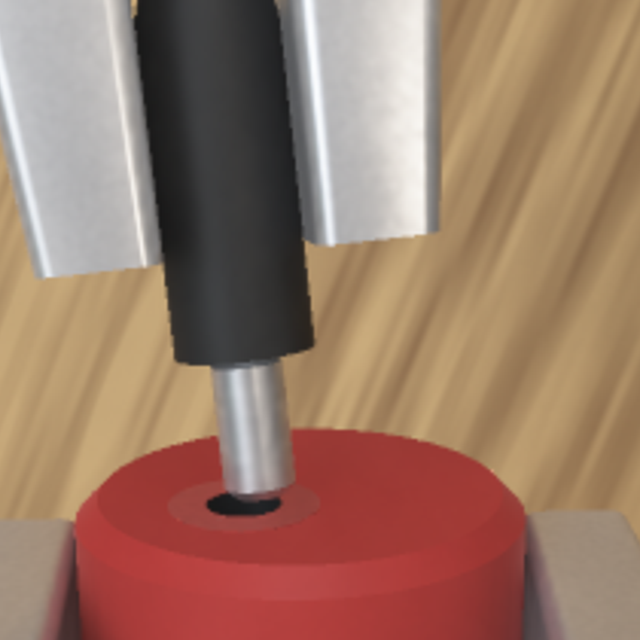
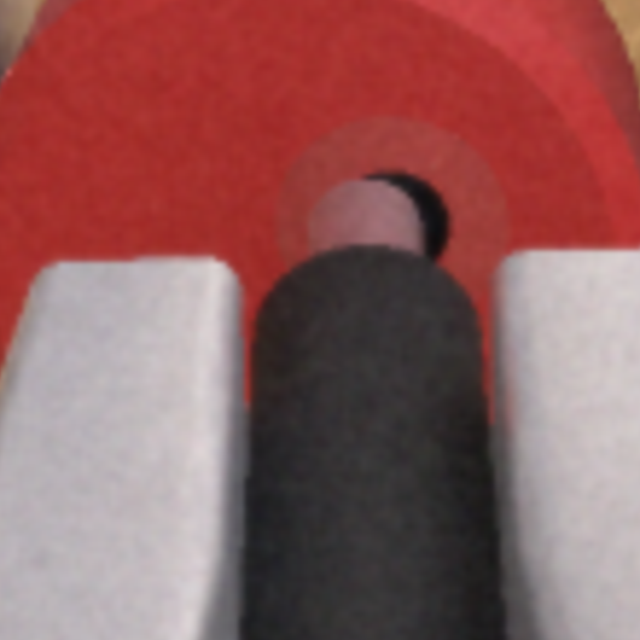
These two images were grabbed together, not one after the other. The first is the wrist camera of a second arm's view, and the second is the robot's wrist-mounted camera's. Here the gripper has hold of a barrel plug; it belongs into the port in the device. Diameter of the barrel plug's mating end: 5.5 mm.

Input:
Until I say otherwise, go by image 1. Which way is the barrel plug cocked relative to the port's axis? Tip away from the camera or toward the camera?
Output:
toward

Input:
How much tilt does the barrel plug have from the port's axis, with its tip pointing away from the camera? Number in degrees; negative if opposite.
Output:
-7

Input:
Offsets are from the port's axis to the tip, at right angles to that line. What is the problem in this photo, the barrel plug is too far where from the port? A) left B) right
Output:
B

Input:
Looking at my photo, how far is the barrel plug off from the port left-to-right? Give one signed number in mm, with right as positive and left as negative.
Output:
+1 mm

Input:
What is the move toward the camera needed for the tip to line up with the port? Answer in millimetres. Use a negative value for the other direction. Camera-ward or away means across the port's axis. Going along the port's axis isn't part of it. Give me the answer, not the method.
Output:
-1

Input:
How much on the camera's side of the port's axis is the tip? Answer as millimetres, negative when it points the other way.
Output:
1

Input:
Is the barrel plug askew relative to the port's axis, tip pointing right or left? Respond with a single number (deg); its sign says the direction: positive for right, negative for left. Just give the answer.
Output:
5

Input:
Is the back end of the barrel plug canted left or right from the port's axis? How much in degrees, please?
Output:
left, 5°

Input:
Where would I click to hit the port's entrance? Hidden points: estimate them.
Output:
(244, 504)

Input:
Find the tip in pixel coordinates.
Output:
(261, 494)

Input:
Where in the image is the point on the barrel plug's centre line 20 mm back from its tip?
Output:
(231, 233)

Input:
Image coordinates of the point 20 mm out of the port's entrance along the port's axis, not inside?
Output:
(237, 247)

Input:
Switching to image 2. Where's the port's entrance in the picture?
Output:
(391, 225)

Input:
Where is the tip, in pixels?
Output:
(364, 218)

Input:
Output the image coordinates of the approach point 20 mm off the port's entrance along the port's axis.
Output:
(362, 414)

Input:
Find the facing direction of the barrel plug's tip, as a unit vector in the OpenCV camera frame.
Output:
[-0.03, -0.46, 0.89]

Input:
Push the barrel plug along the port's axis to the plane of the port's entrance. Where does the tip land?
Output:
(366, 210)

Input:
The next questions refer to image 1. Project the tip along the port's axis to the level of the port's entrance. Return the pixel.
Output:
(261, 506)
